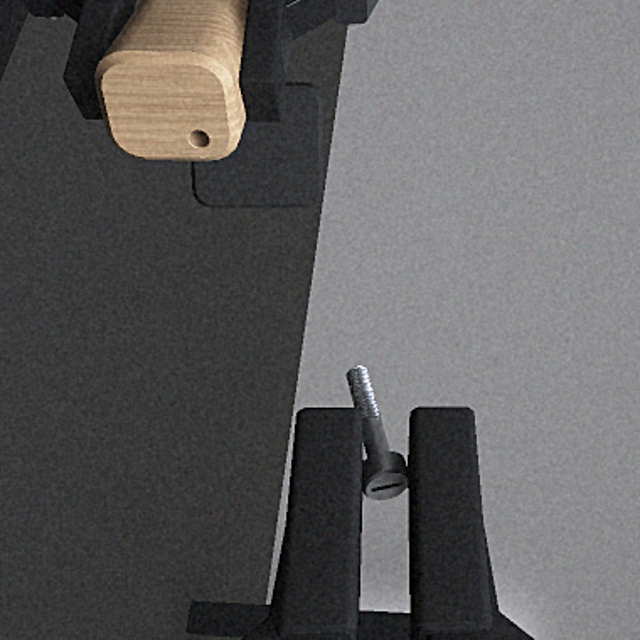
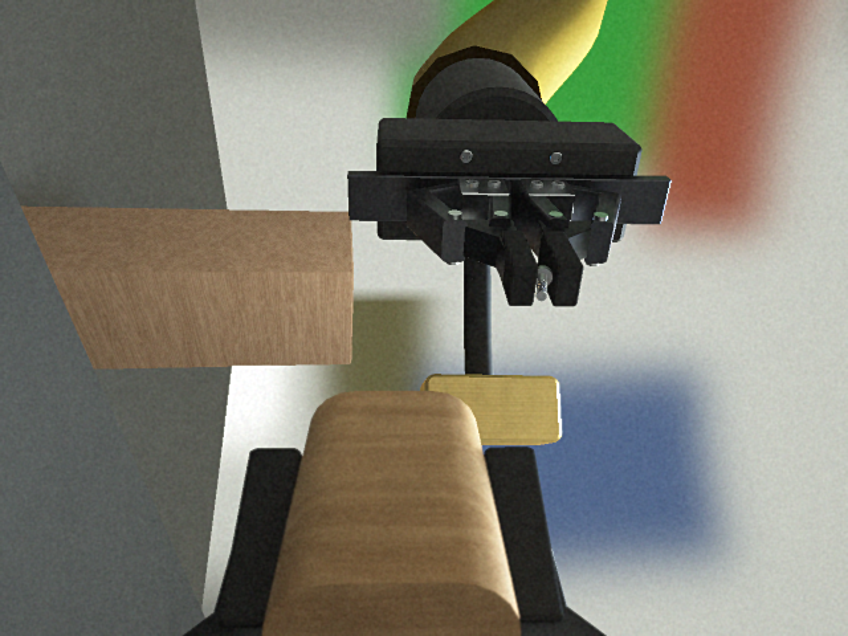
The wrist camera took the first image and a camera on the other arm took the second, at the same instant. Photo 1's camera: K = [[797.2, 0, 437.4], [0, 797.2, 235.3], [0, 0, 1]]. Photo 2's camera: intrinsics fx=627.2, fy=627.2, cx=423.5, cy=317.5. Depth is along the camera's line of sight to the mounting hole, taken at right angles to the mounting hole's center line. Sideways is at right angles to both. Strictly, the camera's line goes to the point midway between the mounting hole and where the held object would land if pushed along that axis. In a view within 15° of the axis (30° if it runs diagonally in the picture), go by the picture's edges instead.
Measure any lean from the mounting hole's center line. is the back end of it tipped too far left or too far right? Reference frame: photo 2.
right
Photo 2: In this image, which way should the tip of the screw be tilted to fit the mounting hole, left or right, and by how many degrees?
Right, 13 degrees
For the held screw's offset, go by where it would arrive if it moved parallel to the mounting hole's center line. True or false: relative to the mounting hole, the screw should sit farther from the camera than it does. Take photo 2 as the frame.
False
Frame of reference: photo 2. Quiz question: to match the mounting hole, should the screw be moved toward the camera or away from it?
Toward it
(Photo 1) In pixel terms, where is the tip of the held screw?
(356, 373)
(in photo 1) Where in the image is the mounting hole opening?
(198, 139)
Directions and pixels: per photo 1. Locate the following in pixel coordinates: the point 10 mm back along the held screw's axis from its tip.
(372, 431)
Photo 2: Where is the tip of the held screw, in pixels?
(541, 296)
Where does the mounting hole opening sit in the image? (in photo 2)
(426, 418)
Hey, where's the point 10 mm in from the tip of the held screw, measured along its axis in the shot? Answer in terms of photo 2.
(542, 283)
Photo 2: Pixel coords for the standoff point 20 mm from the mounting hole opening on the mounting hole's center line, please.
(421, 363)
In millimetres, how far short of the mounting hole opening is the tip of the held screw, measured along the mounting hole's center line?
69.0 mm
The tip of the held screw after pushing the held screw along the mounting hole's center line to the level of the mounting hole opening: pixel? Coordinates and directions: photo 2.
(629, 441)
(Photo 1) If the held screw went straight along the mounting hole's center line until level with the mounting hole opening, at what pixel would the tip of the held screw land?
(368, 122)
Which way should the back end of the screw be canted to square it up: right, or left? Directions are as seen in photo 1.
It should be canted left.
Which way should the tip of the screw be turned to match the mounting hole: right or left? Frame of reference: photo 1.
Right
